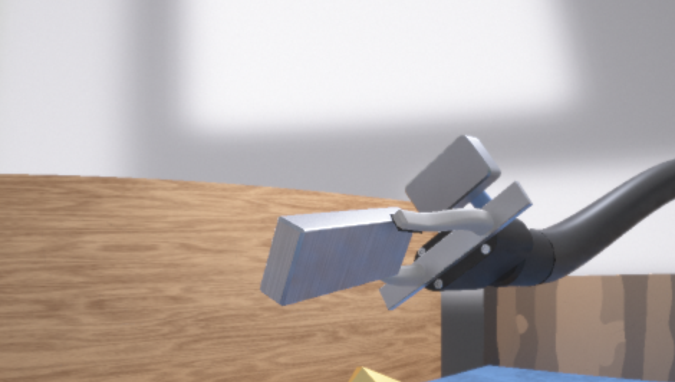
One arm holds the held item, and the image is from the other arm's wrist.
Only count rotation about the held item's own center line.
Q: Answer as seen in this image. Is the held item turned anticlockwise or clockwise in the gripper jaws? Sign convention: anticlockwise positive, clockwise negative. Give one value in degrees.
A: 30.4
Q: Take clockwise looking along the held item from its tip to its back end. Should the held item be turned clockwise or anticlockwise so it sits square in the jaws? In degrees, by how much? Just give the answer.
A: Clockwise, 30.4°
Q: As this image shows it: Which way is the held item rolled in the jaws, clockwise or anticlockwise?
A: Anticlockwise
